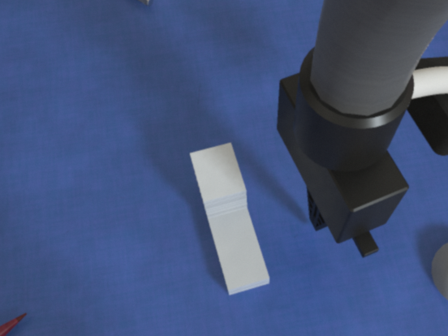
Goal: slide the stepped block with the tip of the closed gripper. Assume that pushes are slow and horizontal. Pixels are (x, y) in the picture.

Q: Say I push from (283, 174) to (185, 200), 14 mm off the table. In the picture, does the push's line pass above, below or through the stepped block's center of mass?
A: Above it

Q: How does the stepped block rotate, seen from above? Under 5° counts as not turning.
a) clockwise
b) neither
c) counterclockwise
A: c
